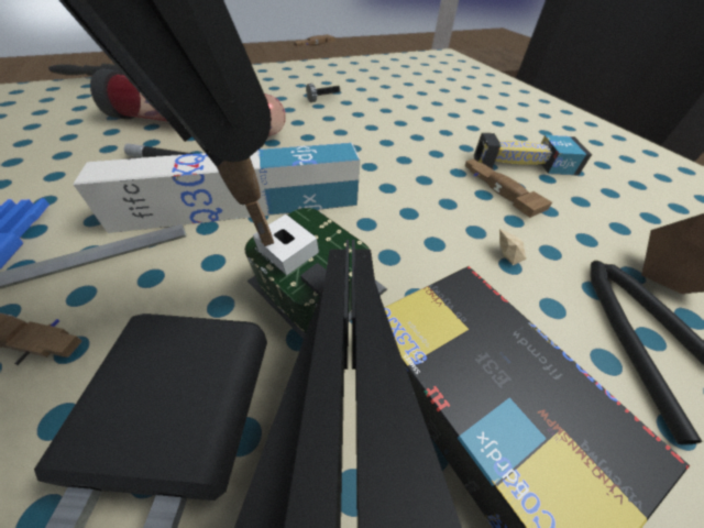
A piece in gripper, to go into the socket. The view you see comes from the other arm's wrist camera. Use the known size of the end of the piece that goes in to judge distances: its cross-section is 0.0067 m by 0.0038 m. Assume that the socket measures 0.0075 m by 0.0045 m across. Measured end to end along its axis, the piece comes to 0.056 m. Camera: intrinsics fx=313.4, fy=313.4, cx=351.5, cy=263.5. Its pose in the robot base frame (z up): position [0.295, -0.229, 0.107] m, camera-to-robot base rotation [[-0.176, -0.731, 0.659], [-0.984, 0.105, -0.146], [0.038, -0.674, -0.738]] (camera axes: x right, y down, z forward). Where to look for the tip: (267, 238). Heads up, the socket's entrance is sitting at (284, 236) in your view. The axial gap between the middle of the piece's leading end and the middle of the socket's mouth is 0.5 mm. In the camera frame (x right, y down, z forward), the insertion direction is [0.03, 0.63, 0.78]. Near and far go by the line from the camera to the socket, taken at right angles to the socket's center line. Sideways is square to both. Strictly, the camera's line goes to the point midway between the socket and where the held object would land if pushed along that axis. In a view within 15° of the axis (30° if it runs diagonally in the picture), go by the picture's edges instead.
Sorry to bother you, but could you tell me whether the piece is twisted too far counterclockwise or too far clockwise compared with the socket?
Clockwise
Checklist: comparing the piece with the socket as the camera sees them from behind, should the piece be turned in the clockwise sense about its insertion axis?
No
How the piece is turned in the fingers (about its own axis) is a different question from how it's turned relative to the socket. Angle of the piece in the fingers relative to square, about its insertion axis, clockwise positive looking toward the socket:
+23.5°
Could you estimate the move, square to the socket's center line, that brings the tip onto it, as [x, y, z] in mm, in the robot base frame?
[0.5, -5.6, 0.4]
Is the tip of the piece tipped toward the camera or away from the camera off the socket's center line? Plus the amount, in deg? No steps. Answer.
Away, 1.5 deg
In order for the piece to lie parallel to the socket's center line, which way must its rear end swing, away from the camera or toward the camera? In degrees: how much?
Away, 1.5 deg
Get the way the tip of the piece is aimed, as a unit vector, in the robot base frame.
[0.09, -0.13, -0.99]
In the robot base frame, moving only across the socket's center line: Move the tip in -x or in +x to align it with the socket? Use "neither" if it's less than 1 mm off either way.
neither
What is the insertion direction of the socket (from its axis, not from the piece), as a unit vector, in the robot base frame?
[0.05, -0.07, -1.00]
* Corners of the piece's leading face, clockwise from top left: (260, 234), (270, 230), (275, 243), (264, 247)
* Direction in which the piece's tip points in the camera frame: [0.07, 0.59, 0.81]
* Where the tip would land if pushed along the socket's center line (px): (268, 239)
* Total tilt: 3.6 deg
